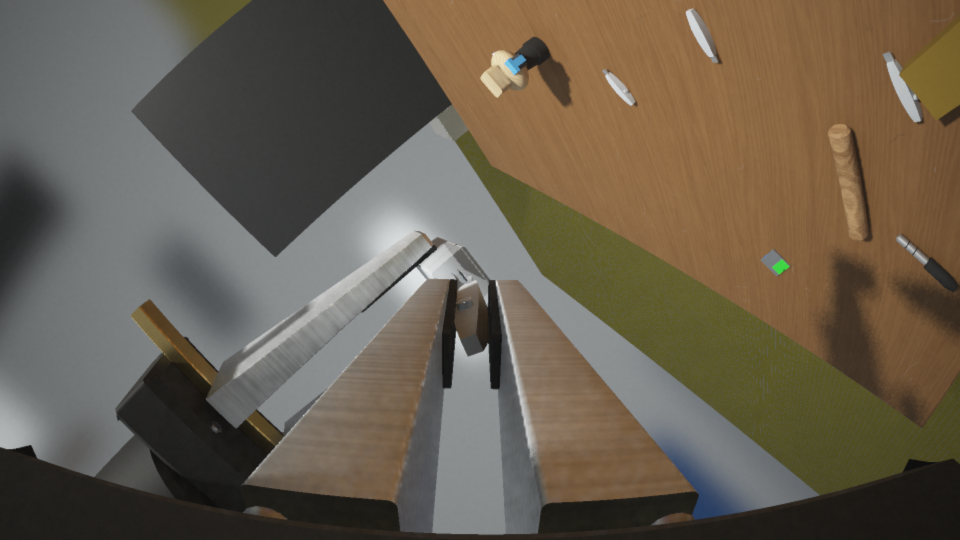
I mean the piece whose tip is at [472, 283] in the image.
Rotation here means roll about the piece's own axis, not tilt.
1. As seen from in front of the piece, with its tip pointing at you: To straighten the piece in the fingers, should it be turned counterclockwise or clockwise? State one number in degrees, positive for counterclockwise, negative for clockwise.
23
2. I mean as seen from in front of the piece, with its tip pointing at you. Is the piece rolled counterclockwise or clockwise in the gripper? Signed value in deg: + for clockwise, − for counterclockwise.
23
